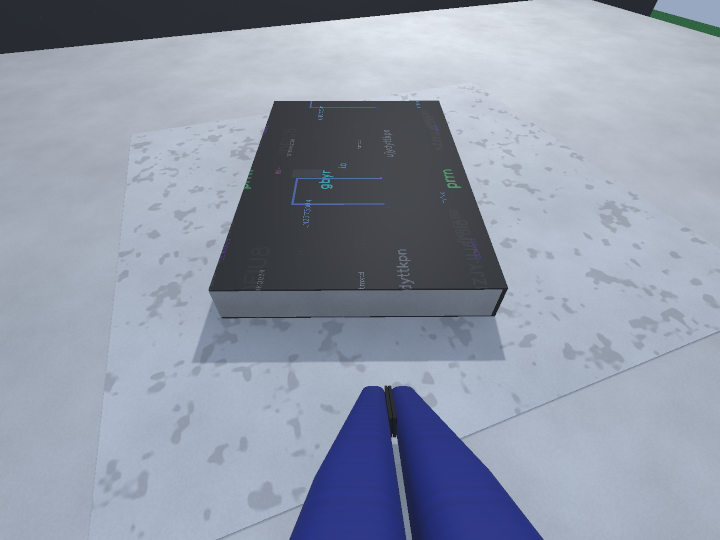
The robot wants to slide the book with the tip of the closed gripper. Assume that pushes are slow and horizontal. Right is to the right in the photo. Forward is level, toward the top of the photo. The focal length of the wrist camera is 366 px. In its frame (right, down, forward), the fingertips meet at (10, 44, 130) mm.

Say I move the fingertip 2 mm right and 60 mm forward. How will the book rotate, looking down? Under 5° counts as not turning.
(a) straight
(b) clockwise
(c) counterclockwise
a

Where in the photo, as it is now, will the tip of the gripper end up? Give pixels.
(384, 269)

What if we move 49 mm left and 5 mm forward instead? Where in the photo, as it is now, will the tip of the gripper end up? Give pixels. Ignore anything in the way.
(250, 381)
